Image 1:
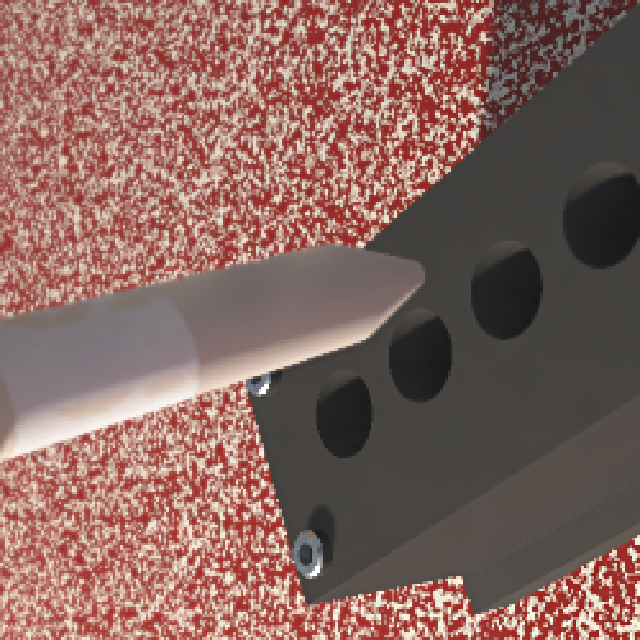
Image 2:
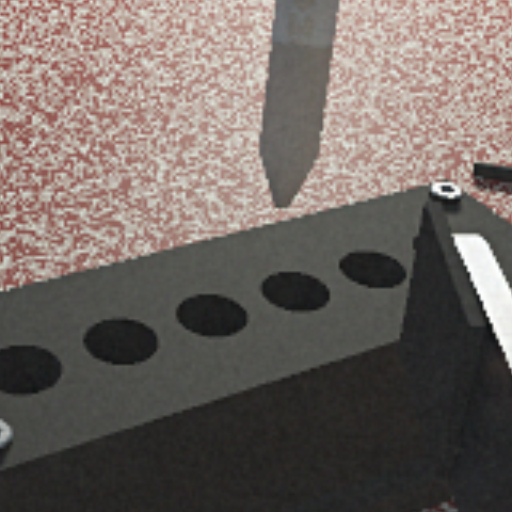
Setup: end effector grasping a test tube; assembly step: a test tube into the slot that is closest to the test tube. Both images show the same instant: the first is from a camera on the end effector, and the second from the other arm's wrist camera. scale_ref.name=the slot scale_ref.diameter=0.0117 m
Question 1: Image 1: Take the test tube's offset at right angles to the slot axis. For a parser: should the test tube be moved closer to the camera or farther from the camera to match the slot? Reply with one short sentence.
It should be moved farther from the camera.
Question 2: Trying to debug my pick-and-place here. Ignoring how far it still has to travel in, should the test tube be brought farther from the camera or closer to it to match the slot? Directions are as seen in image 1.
Farther
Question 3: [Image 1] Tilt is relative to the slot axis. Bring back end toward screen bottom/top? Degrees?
Toward screen top, 19°
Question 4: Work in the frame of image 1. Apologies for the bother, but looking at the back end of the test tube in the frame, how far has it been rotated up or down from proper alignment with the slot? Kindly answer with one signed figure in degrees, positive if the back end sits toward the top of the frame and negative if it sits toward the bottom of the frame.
-19°
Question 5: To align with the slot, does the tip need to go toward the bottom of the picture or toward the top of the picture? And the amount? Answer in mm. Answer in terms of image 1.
down, 0.7 mm
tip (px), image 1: (416, 272)
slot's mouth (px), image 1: (505, 290)
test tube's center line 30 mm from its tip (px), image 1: (101, 361)
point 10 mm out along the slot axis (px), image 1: (436, 281)
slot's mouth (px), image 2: (295, 291)
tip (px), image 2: (281, 207)
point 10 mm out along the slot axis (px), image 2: (304, 241)
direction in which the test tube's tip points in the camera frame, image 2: [-0.09, 0.95, 0.31]
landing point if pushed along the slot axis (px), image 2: (268, 290)
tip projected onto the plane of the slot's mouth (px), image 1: (533, 287)
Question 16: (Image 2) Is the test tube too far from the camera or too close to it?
Too close to the camera, by 1.1 mm.
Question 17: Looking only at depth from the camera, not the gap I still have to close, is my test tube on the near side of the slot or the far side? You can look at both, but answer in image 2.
It's on the near side.
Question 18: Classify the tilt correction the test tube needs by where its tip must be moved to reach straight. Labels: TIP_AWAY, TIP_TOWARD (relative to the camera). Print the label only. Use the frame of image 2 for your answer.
TIP_AWAY
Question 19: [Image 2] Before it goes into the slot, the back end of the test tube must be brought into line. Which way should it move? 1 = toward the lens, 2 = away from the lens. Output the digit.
1
